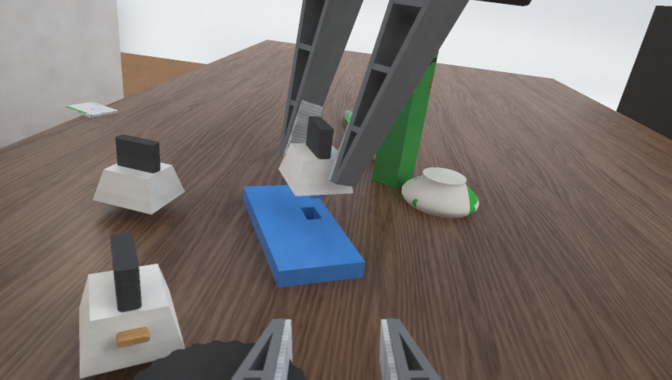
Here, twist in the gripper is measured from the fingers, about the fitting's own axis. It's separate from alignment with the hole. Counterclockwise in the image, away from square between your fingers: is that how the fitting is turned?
No
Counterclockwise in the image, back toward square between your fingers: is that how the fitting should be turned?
Yes
